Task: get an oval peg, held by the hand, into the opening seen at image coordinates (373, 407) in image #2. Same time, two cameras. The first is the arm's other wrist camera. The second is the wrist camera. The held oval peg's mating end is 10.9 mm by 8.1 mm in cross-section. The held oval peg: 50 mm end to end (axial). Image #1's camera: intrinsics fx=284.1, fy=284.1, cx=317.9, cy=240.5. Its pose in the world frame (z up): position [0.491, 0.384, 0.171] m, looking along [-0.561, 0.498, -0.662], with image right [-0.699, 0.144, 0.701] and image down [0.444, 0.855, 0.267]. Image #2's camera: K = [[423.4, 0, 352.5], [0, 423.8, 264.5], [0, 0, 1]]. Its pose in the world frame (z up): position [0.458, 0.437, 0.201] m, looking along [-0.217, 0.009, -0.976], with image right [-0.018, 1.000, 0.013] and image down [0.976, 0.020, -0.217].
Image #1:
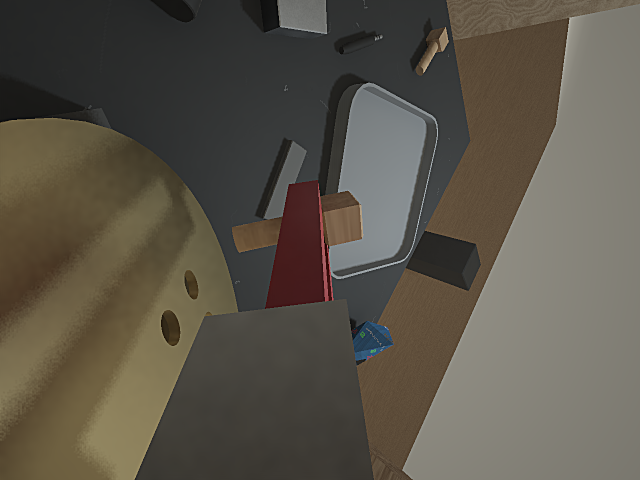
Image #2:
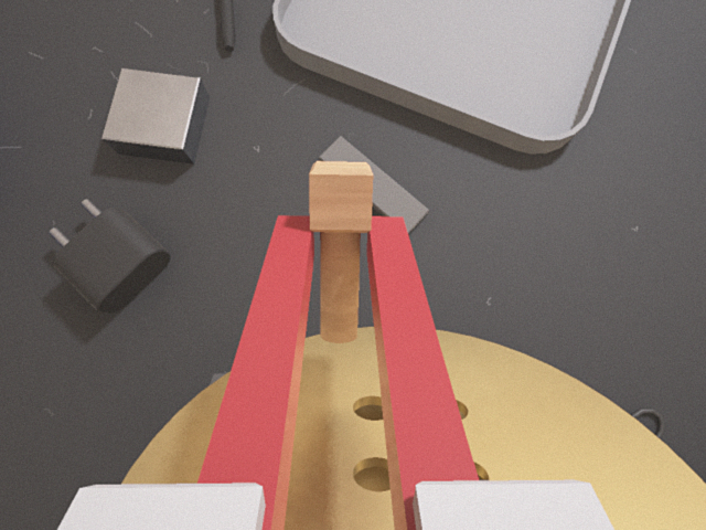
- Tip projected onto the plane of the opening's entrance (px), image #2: [338, 383]
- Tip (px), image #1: [236, 239]
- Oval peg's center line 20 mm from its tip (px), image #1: [286, 229]
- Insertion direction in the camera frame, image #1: [-0.99, 0.17, -0.01]
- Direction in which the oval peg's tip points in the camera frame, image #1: [-0.97, 0.21, -0.09]
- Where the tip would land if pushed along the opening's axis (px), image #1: [189, 247]
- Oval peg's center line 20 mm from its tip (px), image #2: [339, 273]
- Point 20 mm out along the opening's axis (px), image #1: [243, 275]

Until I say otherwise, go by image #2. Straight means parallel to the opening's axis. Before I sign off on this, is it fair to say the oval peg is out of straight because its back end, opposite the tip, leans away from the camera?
Yes

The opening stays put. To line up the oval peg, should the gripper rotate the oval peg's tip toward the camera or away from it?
Rotate the tip 6° away from the camera.
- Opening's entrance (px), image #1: [191, 284]

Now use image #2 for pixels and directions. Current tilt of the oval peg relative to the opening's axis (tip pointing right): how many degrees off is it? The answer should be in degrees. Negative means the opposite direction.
0

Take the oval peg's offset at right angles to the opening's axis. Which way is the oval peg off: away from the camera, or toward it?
away

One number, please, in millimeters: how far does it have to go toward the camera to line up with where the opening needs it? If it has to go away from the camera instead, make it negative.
+9.5 mm
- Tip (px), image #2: [338, 335]

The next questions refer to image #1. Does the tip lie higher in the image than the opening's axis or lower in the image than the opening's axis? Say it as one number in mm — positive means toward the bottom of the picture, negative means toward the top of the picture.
-14.2

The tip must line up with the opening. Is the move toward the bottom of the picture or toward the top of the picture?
Down
